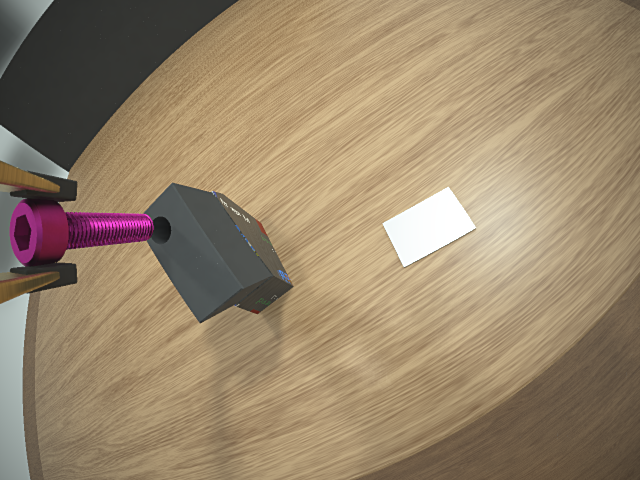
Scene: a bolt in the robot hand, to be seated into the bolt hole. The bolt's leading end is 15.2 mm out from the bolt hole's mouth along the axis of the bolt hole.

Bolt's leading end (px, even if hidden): (143, 227)
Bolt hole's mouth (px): (160, 230)
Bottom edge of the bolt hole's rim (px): (160, 244)
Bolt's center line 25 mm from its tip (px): (116, 228)
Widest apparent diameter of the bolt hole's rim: 28 px
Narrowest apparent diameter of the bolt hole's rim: 21 px
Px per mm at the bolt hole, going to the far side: 1.2
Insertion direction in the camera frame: [0.14, 0.00, 0.99]
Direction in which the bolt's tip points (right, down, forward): [0.07, -0.03, 1.00]
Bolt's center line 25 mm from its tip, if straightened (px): (113, 227)
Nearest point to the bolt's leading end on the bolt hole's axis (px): (144, 230)
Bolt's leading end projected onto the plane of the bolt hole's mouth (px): (159, 227)
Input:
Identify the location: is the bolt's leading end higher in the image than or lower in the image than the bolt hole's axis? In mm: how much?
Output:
Higher, 1.5 mm
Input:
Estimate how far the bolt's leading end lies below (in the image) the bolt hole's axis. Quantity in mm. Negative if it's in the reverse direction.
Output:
-1.5
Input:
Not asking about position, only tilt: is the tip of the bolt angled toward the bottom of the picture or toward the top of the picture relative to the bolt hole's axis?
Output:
Up
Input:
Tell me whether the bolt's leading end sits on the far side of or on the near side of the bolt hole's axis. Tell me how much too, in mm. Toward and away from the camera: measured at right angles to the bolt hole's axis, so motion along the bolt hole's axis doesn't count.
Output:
Far side, 1.0 mm
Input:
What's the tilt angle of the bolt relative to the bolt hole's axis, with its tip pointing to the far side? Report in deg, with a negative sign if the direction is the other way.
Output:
+4
